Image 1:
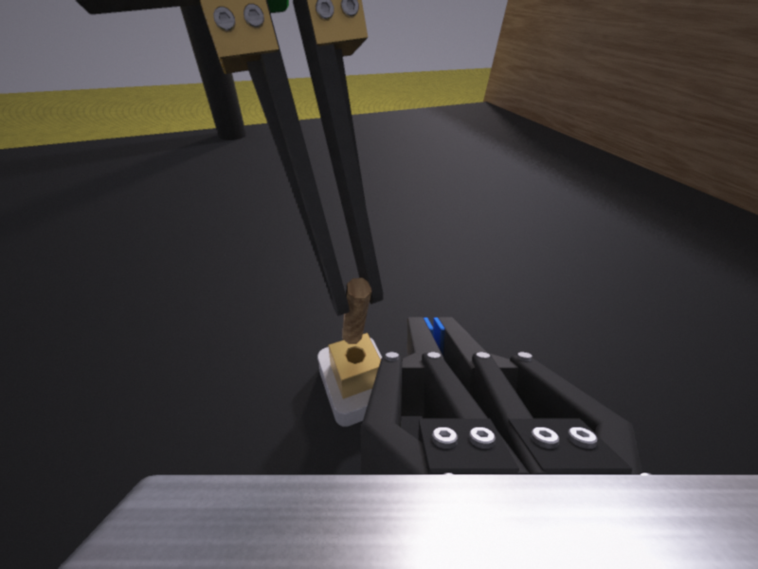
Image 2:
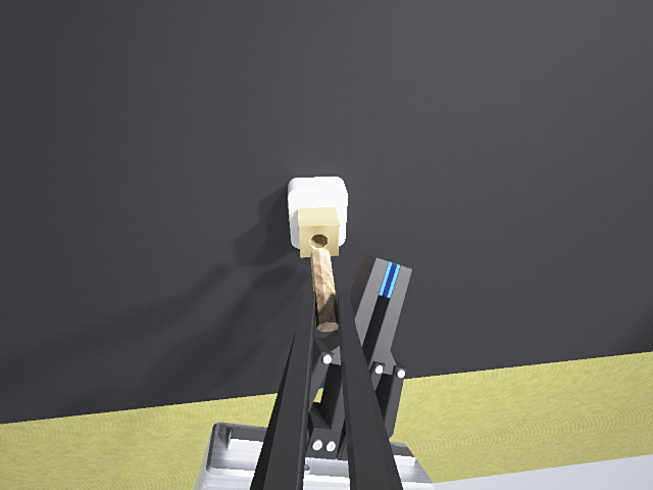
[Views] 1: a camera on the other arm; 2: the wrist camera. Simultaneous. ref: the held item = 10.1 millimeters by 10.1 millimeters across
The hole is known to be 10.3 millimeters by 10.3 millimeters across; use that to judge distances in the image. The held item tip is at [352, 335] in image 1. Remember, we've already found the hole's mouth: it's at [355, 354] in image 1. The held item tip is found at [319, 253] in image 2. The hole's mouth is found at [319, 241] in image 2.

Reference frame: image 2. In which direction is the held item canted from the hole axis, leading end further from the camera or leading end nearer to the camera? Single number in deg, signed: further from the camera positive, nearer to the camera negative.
-11

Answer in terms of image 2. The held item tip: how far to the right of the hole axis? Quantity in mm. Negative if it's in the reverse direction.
-0.5

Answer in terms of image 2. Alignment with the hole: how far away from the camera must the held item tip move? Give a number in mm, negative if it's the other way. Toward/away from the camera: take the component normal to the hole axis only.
2.7

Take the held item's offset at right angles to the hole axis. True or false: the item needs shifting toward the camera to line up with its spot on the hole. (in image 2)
False

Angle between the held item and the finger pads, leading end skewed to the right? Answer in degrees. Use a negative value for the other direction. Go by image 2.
-6

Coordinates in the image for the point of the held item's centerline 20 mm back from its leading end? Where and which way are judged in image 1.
[354, 316]

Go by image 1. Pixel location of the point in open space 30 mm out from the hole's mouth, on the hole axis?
[354, 320]

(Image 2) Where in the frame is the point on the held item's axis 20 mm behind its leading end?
[323, 283]

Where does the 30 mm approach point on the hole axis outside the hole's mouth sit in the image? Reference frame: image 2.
[323, 275]

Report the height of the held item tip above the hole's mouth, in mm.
14.7

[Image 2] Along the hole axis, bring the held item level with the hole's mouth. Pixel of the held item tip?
[318, 238]

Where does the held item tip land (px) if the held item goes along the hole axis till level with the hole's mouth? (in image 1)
[352, 351]

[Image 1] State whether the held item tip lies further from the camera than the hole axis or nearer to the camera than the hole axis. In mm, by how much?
2.3 mm further

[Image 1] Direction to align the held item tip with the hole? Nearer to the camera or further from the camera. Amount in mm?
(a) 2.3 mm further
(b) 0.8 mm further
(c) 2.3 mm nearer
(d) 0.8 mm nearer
c

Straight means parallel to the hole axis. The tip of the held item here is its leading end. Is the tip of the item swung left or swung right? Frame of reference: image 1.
It's swung left.
